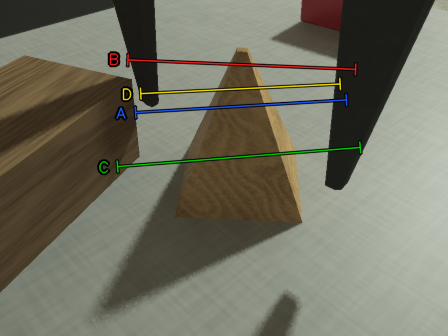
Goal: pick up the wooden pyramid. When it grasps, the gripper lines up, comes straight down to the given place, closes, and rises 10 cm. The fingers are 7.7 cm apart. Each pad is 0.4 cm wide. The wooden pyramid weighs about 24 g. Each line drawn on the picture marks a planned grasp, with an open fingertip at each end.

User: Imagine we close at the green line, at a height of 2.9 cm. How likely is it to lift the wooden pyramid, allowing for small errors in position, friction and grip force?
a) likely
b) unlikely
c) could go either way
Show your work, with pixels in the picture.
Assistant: Open fingertips: (117, 166) and (360, 147)
Way in: clear.
Between the pads: nothing. They close 1.0 cm to the side of it.
Answer: b
